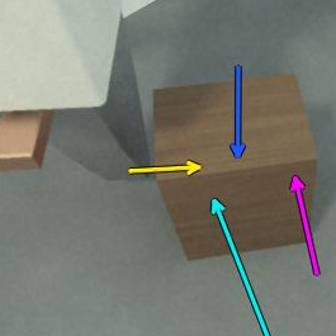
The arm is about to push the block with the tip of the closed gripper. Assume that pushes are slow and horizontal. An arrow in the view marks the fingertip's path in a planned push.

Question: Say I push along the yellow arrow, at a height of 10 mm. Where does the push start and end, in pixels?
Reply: From (130, 171) to (198, 167)

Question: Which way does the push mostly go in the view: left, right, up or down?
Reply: right

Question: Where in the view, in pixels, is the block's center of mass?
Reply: (238, 173)

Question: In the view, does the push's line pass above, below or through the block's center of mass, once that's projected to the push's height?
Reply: Above it

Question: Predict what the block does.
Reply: It slides, and turns clockwise by about 5° (seen from above).
